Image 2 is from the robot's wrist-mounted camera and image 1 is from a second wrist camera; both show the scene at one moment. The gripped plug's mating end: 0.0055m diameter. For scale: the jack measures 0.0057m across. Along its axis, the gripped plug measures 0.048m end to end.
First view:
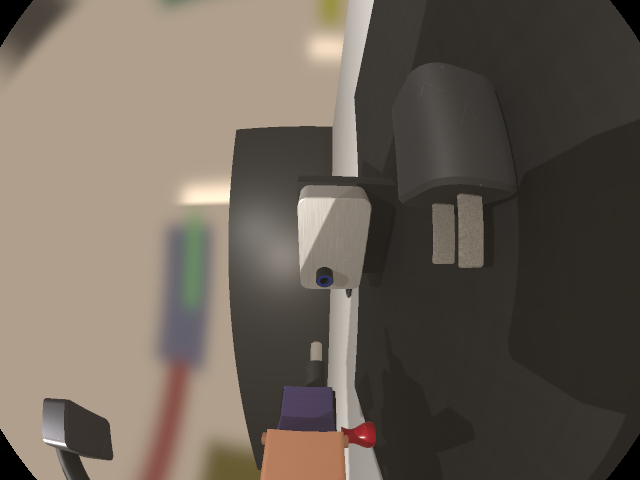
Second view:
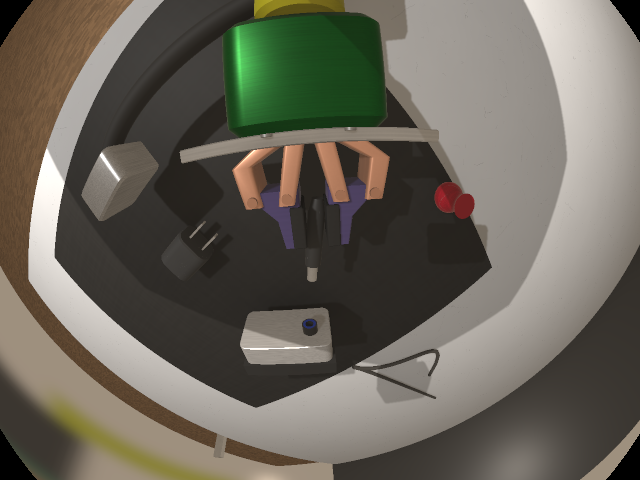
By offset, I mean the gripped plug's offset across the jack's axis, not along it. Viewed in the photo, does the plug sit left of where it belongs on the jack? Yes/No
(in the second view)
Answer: No
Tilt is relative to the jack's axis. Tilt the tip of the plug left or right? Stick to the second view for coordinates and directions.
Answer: Right
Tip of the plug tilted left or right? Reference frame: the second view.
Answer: Left
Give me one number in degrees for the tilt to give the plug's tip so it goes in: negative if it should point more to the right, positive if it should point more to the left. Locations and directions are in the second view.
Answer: -8°
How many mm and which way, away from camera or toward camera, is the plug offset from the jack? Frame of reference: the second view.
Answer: 5 mm toward the camera.
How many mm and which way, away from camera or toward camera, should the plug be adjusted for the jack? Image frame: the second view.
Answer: 5 mm away from the camera.
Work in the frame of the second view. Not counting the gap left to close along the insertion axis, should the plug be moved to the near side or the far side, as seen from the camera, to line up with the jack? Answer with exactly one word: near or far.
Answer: far
